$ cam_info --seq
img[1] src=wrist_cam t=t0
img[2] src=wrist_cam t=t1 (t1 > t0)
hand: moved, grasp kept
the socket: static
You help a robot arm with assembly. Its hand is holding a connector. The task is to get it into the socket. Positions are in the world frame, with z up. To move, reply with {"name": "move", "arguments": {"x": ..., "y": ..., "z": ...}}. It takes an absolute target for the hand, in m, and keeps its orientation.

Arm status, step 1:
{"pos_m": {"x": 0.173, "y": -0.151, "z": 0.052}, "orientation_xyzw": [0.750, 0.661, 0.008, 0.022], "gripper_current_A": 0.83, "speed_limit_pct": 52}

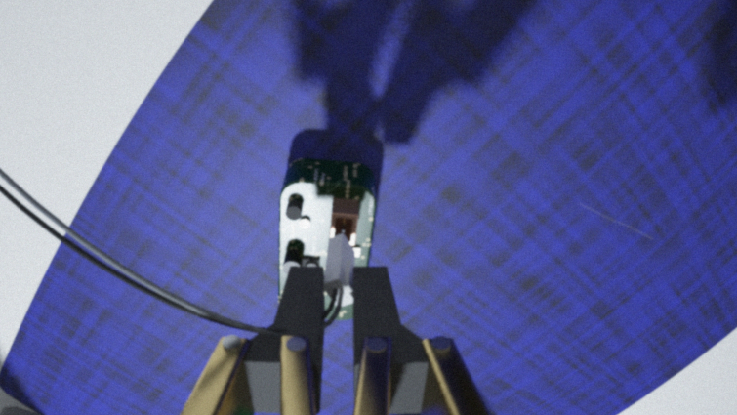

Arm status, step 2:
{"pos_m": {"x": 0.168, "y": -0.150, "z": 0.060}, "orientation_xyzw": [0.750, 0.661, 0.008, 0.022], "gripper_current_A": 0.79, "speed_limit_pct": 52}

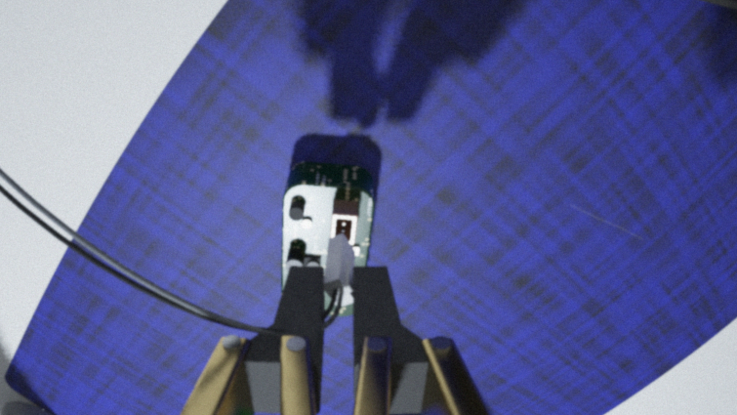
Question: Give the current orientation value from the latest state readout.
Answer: [0.750, 0.661, 0.008, 0.022]
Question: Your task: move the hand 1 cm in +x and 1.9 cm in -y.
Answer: {"name": "move", "arguments": {"x": 0.178, "y": -0.169, "z": 0.060}}
